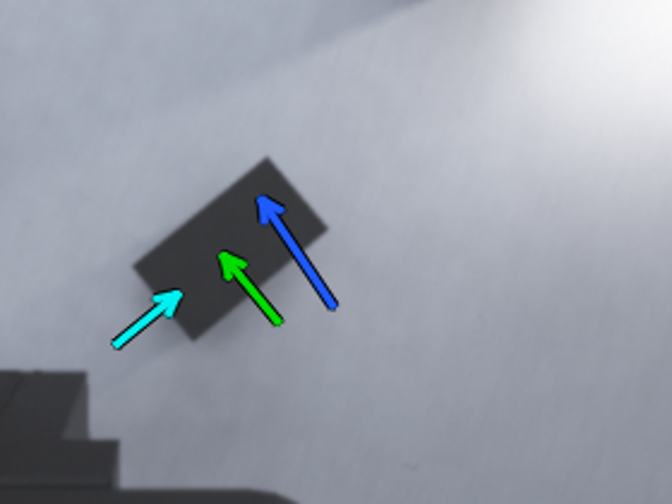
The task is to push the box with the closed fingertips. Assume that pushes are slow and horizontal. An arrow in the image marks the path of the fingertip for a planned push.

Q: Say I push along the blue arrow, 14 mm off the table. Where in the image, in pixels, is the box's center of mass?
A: (226, 253)

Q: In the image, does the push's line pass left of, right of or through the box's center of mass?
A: Right of it

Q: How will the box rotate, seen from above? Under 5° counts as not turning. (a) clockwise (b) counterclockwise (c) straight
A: b
